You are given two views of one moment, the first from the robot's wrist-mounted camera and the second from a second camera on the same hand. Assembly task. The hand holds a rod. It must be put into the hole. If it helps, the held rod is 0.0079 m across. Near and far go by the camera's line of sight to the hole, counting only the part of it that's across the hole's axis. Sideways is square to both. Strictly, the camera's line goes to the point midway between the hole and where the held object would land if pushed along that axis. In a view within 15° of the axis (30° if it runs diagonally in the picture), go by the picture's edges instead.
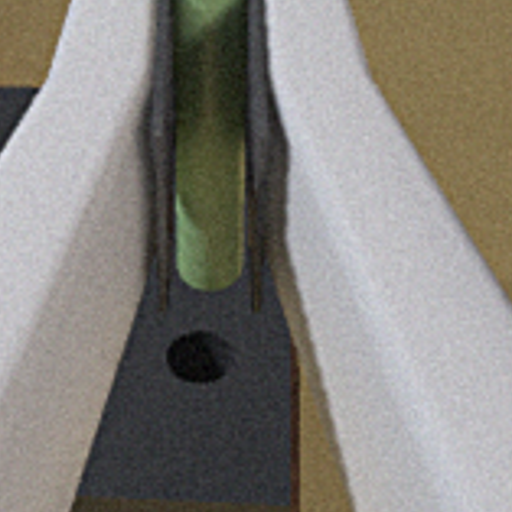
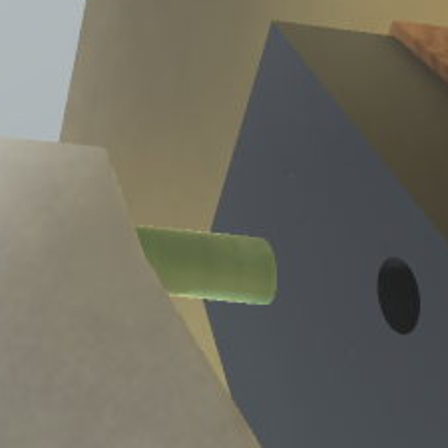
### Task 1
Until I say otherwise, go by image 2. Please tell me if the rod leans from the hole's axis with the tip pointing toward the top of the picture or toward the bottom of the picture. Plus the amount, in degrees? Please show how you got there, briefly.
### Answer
Tip at (262,270)
10 mm back along its center line: (185,262)
If it were straight, that would be at (184,259)
The difference has a component of 2.9 px toward the bottom of the picture
At about 8.39 px/mm, that's 2.9 / 8.39 = 0.3 mm
Its back end leans asin(0.3 / 10) = 2° that way, so its tip points toward the top of the picture
Final answer: Up, 2 degrees
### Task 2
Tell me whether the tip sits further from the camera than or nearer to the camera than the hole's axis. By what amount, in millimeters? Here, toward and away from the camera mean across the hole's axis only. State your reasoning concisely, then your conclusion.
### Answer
Image 2: tip at (262,270), hole at (397,294)
Image 1: tip at (210,265), hole at (200,357)
Let g be the gap along the axis, d the offset away from image 2's camera, and s the offset downward in image 2
s ≈ -0.6 mm
In image 2 it looks 14.8 mm out along the axis: 0.86 g + 0.51 d = 14.8
In image 1 it looks 1.3 mm across the axis (right is positive): -0.63 d - 0.78 s = 1.3
Solving: g = 18.0 mm, d = -1.3 mm
Final answer: Nearer, 1.3 mm
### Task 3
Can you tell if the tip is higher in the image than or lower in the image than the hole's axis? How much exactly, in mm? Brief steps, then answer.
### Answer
Tip at (262,270), hole at (397,294)
Gap along the axis ≈ 18.0 mm
Pushed straight in, it lands at (403,290)
Its miss has a component of 4.9 px toward the top of the picture
Scale that way ≈ 8.56 px/mm
Offset = 4.9 / 8.56 = 0.6 mm
Final answer: Higher, 0.6 mm
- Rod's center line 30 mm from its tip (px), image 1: (210,81)
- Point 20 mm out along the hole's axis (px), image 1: (199,250)
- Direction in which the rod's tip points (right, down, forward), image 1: [0.00, 0.77, 0.64]
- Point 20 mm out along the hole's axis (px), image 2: (242,272)
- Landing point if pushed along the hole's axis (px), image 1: (209,361)
